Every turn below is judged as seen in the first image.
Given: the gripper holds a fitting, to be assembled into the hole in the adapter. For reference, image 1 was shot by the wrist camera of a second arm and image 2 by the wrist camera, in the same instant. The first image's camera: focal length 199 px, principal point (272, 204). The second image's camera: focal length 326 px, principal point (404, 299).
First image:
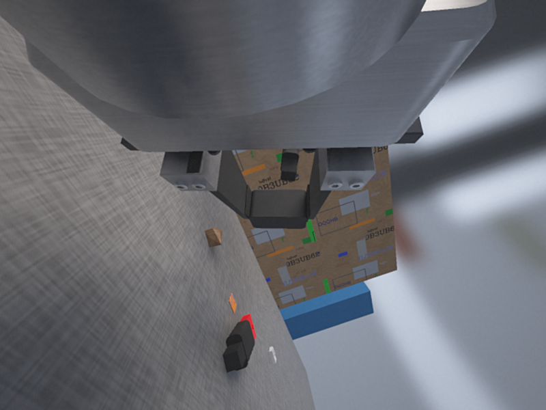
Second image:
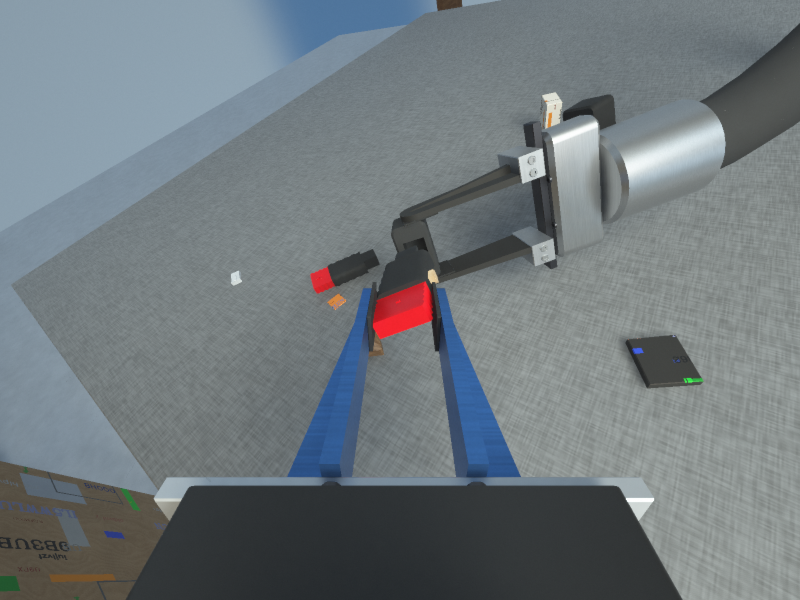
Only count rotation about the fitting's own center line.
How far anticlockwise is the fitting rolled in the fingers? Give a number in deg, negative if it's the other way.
-25
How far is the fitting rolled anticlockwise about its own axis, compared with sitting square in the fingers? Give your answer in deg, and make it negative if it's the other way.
-25
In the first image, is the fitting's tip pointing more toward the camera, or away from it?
toward
